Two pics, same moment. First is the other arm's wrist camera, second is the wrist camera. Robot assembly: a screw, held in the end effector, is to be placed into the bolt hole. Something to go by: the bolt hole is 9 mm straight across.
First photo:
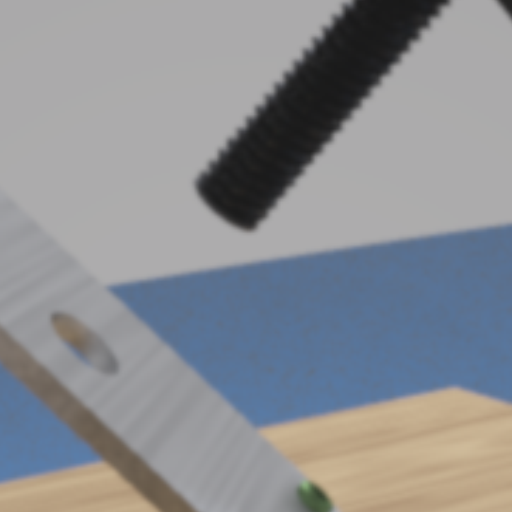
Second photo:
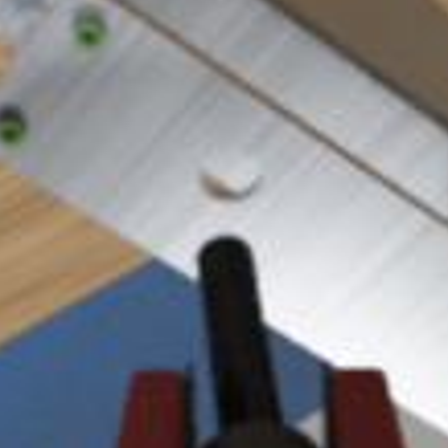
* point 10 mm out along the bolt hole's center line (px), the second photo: (230, 217)
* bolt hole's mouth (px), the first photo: (85, 343)
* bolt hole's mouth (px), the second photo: (230, 176)
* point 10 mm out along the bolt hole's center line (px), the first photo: (149, 272)
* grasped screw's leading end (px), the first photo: (224, 206)
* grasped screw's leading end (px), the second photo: (224, 257)
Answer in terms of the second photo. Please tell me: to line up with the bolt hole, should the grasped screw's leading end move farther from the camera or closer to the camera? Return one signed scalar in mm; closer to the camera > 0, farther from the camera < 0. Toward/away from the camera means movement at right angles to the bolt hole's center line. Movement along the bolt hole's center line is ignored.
-1
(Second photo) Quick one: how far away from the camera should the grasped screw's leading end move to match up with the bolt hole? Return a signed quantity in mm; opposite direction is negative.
1
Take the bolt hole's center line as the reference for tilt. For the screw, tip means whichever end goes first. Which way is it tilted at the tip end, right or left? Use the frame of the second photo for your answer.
left
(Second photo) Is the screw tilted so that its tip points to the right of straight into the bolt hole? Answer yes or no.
no
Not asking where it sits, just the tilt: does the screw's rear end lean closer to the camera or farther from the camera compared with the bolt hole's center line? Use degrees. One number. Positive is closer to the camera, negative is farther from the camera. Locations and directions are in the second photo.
3
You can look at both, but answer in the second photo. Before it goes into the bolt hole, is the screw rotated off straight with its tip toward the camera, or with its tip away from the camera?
It's rotated with its tip away from the camera.
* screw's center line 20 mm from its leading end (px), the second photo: (238, 347)
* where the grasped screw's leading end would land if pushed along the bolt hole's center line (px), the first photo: (91, 349)
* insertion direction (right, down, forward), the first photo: [-0.67, 0.67, 0.33]
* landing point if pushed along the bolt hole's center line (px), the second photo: (225, 173)
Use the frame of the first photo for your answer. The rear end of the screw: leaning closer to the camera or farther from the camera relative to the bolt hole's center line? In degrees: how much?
5° closer
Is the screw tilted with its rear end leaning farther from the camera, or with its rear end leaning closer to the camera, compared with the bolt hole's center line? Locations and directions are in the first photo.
closer
